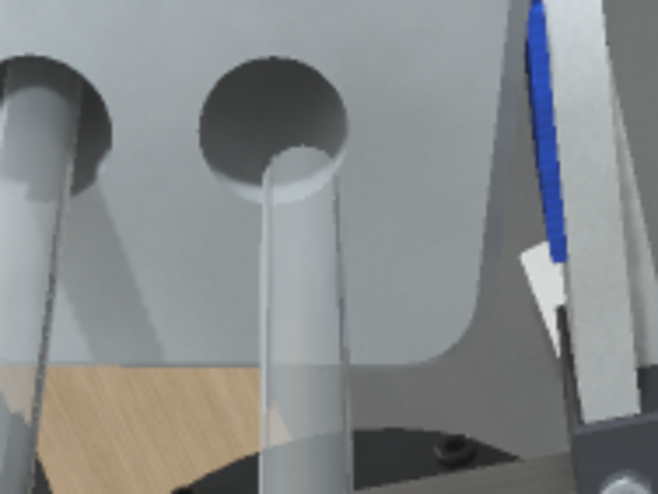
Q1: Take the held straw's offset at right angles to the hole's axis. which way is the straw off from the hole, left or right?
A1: right
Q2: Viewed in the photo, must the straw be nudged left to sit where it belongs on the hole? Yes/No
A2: Yes
